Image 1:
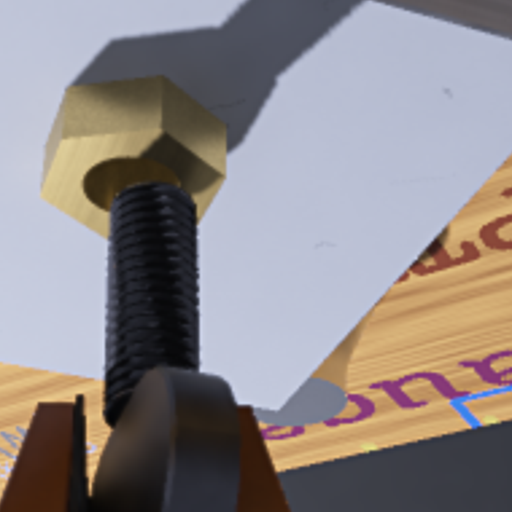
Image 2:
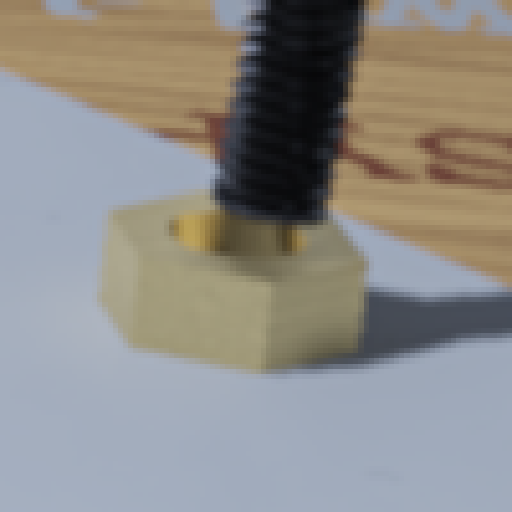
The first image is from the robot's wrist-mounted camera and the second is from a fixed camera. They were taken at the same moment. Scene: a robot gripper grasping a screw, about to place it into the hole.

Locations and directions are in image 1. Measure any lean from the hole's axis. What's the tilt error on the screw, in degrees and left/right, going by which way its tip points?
1.7° left
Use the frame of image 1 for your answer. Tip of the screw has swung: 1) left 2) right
1
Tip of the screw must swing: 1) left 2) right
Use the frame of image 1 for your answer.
2
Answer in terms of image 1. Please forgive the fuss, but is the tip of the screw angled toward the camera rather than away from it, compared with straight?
No
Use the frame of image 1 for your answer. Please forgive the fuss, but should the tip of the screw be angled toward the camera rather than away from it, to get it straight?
Yes
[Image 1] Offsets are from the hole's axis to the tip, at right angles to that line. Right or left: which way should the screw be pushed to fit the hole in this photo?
It should be pushed to the left.
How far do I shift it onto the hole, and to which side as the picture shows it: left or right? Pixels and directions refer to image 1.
2 mm to the left
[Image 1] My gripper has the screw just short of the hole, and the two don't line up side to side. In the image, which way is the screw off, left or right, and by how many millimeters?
Right, 2 mm
